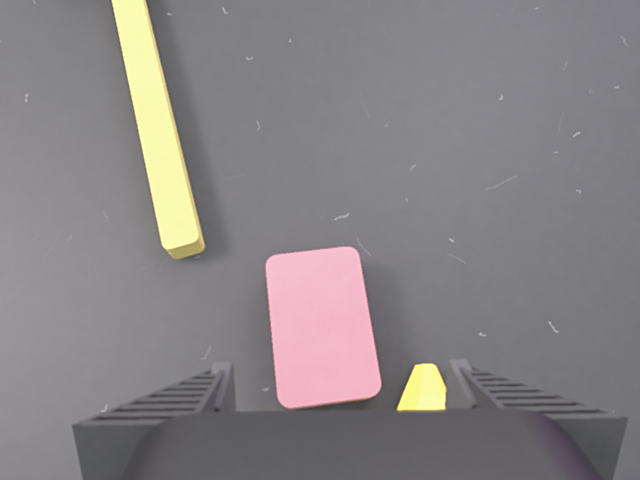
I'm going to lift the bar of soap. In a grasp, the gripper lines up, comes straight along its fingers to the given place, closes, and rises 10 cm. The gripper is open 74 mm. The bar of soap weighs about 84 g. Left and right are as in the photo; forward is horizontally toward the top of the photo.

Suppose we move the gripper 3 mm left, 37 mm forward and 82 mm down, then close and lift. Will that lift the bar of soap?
Yes.

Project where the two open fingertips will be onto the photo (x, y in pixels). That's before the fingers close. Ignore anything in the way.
(256, 327) and (392, 326)
